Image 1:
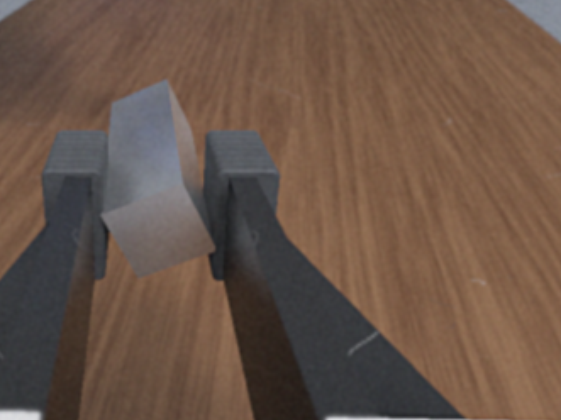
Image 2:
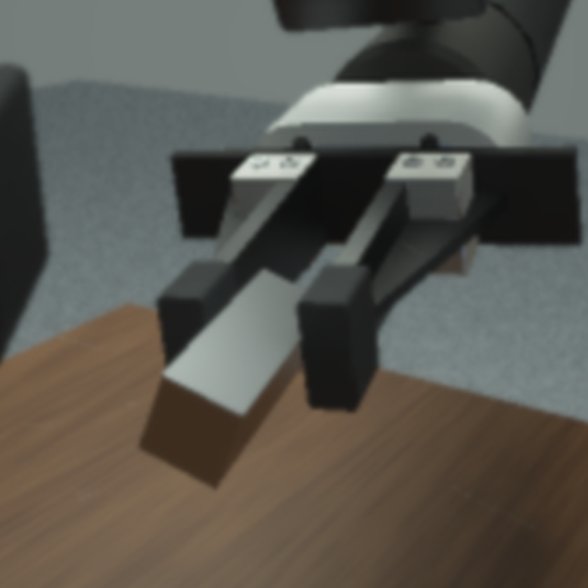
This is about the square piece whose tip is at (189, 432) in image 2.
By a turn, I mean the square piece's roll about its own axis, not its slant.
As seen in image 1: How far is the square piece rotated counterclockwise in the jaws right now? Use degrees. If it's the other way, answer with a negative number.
25
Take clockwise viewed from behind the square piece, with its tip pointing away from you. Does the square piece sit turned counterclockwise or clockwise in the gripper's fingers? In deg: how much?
Counterclockwise, 25°
